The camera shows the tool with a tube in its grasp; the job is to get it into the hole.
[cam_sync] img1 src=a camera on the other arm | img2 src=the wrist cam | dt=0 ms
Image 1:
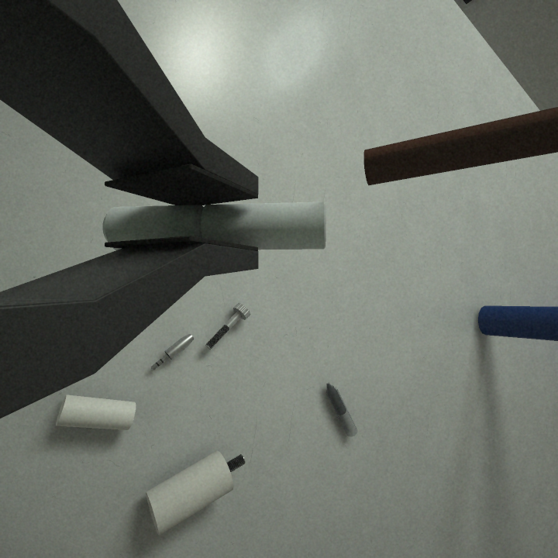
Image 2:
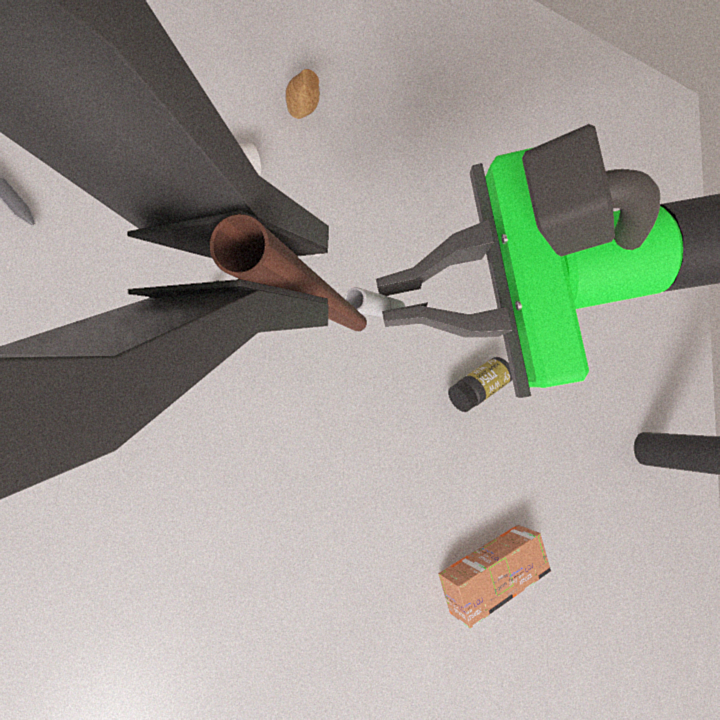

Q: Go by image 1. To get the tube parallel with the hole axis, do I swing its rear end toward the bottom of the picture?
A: Yes
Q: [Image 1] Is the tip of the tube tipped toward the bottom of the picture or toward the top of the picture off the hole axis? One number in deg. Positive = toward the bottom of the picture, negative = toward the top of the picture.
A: 7.7
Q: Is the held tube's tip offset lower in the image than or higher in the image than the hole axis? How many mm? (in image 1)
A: Higher, 13.8 mm
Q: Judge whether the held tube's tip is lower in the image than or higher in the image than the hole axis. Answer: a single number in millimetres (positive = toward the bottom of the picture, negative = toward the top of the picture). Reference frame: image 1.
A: -13.8
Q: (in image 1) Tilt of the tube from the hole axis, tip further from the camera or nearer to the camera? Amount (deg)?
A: Further, 18.0 degrees
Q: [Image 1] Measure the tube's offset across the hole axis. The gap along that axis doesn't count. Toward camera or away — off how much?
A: 0.8 mm toward the camera.
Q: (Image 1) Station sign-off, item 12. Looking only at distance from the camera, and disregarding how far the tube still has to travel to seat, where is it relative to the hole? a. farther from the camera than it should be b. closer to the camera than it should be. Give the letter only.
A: b
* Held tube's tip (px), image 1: (367, 167)
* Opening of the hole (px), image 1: (325, 225)
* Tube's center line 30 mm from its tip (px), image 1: (517, 137)
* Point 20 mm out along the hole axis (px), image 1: (405, 224)
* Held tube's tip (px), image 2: (358, 322)
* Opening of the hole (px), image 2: (354, 299)
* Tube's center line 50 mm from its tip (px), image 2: (340, 311)
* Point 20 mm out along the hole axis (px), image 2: (334, 294)
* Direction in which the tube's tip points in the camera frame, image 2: [0.11, -0.01, 0.99]
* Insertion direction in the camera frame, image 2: [0.44, -0.02, 0.90]
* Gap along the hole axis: 9.9 mm
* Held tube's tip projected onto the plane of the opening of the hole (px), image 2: (367, 323)
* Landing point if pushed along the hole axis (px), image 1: (325, 169)
